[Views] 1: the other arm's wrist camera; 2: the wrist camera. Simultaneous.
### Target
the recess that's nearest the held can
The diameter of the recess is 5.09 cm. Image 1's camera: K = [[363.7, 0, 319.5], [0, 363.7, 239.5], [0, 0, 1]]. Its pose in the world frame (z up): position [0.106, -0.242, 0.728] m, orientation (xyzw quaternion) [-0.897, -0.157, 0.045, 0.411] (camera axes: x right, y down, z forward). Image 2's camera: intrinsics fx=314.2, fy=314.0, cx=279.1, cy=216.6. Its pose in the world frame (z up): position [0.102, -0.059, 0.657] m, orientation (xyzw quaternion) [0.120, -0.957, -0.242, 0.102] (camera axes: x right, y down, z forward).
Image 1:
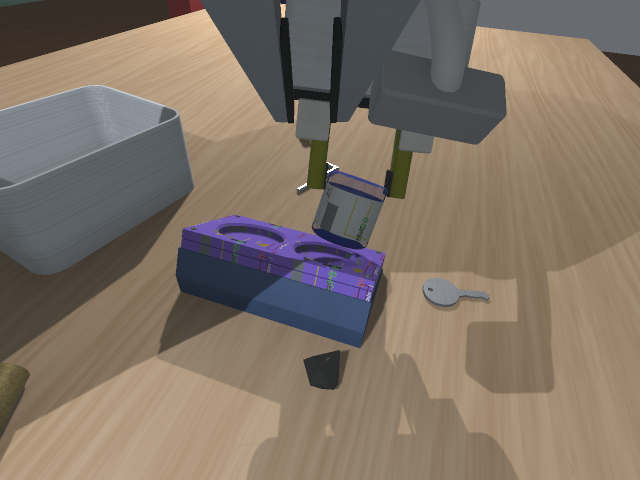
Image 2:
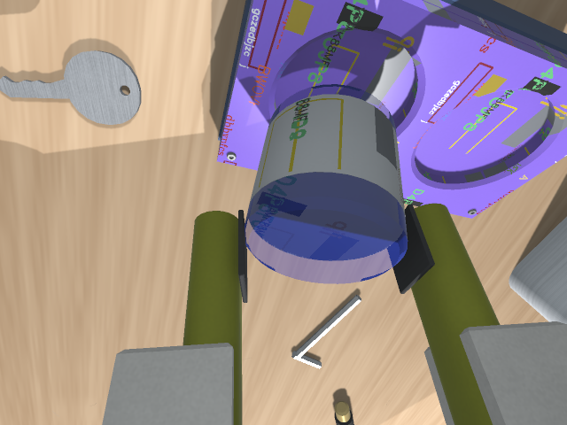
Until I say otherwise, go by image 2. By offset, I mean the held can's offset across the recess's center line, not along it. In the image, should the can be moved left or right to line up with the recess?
Right
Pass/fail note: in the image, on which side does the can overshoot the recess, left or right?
Left
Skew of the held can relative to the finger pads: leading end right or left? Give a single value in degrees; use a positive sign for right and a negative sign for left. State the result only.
+12
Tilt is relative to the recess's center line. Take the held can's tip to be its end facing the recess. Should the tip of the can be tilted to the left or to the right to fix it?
The tip should be tilted to the left.
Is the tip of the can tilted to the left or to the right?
The tip is tilted to the right.
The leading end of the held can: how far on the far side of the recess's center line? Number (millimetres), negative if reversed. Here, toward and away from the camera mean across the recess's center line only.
+3.2
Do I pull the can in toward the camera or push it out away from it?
Pull it in toward the camera, 3.2 mm.
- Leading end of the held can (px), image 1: (338, 238)
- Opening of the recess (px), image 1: (328, 252)
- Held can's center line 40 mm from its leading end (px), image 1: (356, 188)
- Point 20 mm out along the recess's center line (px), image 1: (333, 227)
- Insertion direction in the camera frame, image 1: [-0.19, 0.95, 0.25]
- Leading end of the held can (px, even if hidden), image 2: (329, 137)
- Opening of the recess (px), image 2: (344, 106)
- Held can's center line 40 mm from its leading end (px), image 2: (322, 232)
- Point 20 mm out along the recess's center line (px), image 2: (351, 145)
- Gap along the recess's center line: 11.0 mm
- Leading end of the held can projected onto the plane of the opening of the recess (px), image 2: (327, 117)
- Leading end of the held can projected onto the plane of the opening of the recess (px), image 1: (335, 252)
